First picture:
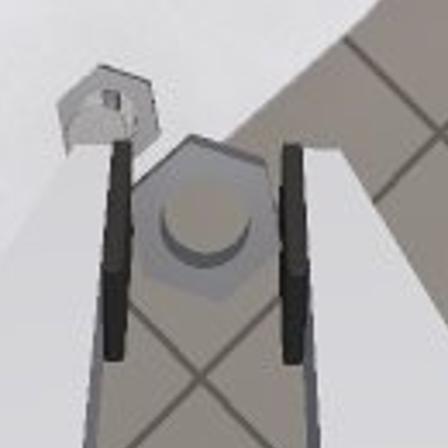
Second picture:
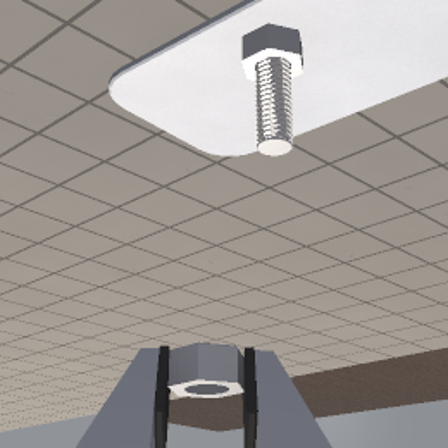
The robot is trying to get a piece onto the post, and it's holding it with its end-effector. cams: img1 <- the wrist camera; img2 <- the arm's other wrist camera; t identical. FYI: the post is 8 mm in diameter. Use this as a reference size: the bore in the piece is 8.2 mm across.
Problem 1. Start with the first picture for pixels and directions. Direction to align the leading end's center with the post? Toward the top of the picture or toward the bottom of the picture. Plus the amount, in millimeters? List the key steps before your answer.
Leading end at (206, 209), post at (96, 136)
Gap along the axis ≈ 44.7 mm
Pushed straight on, it lands at (207, 153)
Its miss has a component of 16.9 px toward the bottom of the picture
Scale that way ≈ 8.23 px/mm
Offset = 16.9 / 8.23 = 2.1 mm
Answer: up, 2.1 mm

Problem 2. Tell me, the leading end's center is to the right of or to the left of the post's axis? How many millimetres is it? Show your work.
Leading end at (206, 209), post at (96, 136)
Gap along the axis ≈ 44.7 mm
Pushed straight on, it lands at (207, 153)
Its miss has a component of 110.6 px right
Scale that way ≈ 8.13 px/mm
Offset = 110.6 / 8.13 = 13.6 mm
Answer: right, 13.6 mm

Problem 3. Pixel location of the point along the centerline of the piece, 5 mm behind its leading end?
(205, 219)

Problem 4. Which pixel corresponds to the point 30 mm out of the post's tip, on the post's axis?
(76, 167)

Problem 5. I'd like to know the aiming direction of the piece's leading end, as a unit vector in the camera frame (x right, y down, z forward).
[0.02, 0.06, 1.00]

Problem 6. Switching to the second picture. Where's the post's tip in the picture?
(274, 147)

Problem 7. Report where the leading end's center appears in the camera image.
(206, 352)

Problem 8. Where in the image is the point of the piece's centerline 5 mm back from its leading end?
(206, 379)

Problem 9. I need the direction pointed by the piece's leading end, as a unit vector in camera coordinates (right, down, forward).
[0.00, -0.89, 0.46]

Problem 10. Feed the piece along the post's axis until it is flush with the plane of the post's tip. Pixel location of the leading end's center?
(210, 142)

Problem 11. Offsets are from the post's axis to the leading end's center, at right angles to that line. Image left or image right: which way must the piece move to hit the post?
Image right

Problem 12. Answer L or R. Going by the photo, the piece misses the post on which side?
L
